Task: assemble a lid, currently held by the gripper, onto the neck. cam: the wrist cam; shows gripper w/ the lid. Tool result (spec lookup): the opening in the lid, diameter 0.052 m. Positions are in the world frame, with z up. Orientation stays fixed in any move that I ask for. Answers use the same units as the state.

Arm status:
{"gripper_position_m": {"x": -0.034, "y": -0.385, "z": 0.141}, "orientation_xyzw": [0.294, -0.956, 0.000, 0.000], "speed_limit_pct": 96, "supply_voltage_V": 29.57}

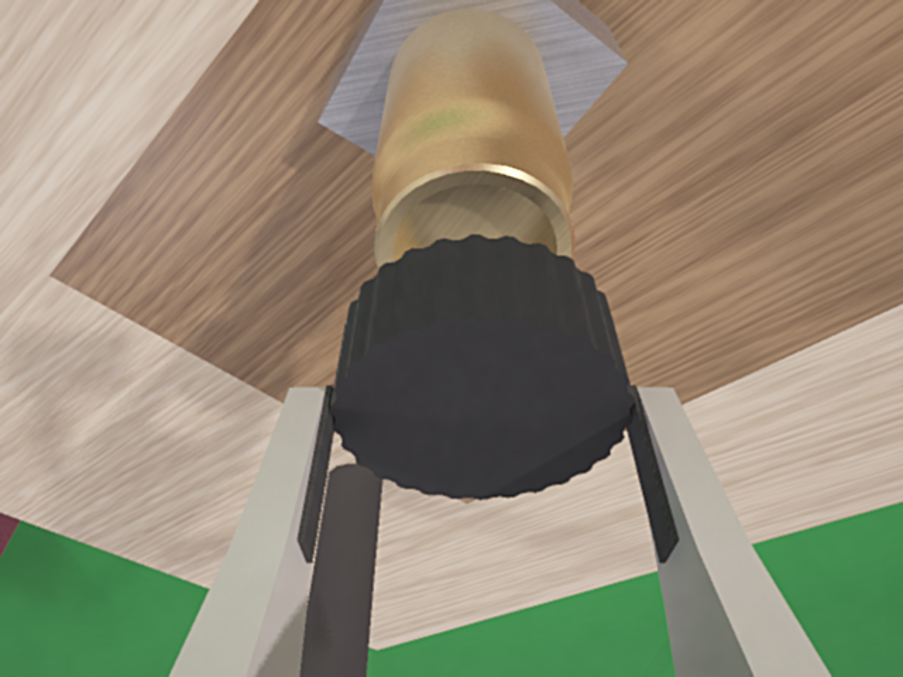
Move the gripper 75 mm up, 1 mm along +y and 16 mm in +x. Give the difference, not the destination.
{"x": 0.016, "y": 0.001, "z": 0.075}
